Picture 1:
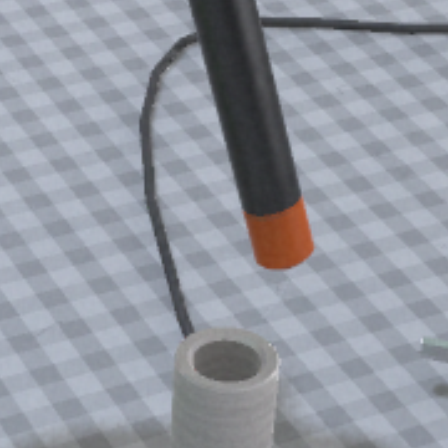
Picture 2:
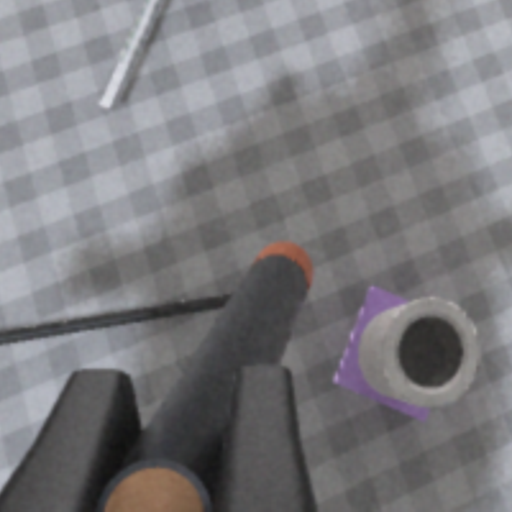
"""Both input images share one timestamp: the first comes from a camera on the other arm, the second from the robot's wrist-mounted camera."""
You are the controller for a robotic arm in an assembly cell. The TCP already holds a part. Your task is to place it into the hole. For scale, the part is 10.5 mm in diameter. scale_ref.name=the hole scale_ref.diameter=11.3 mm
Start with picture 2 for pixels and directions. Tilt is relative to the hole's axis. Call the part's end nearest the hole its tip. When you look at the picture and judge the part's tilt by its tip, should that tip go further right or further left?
The tip should go further left.

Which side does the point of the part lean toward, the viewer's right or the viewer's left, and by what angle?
The viewer's right, 7°

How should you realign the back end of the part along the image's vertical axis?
Tilt it up

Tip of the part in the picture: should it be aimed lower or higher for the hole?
lower

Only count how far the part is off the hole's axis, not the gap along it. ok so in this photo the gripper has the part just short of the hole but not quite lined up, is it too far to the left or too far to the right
too far to the left

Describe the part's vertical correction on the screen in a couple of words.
Move it down
